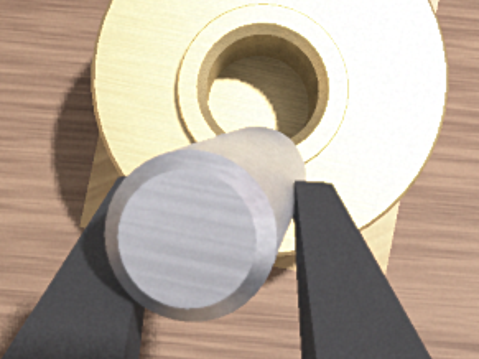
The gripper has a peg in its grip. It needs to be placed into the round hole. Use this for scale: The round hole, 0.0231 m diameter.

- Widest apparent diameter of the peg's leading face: 79 px
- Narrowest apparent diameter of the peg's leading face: 77 px
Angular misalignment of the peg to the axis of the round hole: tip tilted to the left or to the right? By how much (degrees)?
Right, 8°
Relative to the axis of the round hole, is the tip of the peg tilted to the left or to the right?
Right
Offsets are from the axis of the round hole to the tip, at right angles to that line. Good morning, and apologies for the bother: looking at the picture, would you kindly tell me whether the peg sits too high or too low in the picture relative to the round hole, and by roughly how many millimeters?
Too low, by 18 mm
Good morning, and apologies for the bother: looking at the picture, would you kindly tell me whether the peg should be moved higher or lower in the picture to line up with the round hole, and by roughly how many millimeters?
Higher, by 18 mm
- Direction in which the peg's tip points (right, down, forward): [0.14, -0.11, 0.98]
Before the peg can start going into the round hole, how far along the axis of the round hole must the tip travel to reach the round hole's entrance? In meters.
Hard to tell when looking along the axis: about 0.000 to 0.015 m. A look from the side would settle it.
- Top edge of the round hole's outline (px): [262, 32]
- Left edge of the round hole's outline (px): [206, 88]
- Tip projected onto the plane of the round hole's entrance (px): [254, 178]
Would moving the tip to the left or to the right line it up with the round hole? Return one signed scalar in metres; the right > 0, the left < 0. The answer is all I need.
+0.002
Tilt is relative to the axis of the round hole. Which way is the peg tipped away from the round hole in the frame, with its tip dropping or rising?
rising
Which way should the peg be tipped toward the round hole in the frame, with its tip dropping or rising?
dropping
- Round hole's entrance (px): [263, 88]
